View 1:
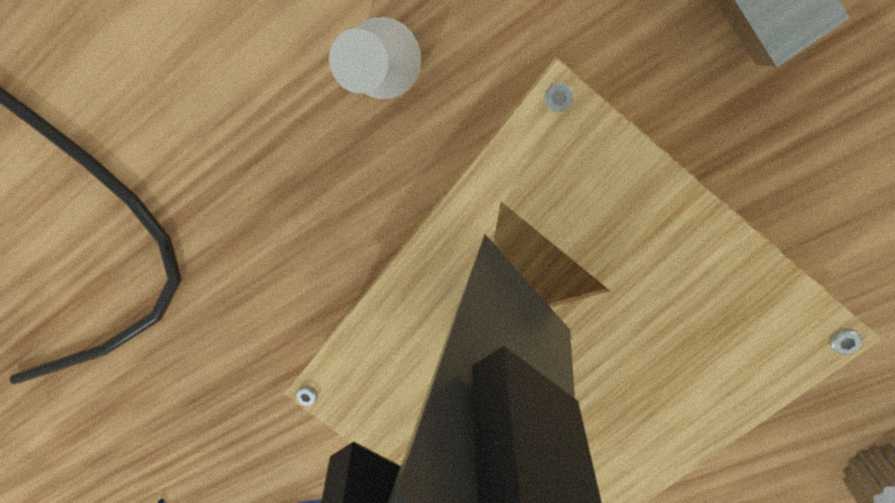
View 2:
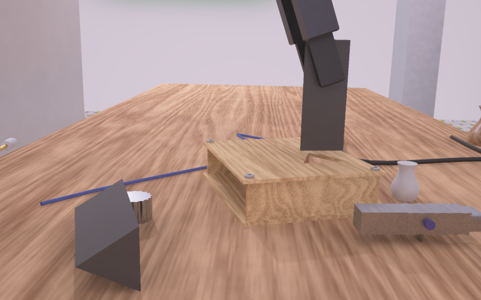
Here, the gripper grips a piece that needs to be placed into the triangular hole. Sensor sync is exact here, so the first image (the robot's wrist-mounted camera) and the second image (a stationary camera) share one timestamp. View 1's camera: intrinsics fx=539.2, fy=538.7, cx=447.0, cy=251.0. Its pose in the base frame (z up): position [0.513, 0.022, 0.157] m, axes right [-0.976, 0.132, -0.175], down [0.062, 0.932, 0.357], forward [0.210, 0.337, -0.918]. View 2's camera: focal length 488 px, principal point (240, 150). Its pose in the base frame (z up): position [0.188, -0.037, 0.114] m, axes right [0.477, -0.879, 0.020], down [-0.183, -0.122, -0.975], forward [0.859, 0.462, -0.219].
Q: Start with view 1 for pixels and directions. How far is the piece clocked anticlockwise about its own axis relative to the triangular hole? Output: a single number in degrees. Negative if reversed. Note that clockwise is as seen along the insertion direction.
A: -10
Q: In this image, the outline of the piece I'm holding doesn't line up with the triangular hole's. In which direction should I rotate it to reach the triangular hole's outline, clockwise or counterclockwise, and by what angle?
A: Counterclockwise, 10°.
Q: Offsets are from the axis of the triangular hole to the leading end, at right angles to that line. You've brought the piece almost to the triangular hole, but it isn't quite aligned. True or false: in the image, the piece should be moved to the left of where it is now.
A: False
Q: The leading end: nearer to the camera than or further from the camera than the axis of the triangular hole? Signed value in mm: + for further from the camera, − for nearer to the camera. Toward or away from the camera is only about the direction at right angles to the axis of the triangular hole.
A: 6.0
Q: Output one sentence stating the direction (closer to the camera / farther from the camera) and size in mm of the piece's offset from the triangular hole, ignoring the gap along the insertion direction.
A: The piece is 6.0 mm farther from the camera.
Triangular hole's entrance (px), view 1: (528, 275)
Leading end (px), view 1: (499, 303)
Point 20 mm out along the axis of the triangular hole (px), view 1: (525, 311)
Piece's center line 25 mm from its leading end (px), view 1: (488, 357)
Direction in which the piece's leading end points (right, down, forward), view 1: [0.18, -0.36, 0.92]
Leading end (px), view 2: (318, 148)
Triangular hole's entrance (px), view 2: (320, 158)
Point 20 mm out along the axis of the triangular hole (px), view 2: (321, 132)
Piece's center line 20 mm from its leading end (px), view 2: (319, 121)
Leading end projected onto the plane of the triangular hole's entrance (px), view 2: (317, 156)
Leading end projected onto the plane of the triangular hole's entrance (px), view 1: (501, 292)
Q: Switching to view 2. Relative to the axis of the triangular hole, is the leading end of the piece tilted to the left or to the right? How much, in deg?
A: 0 deg
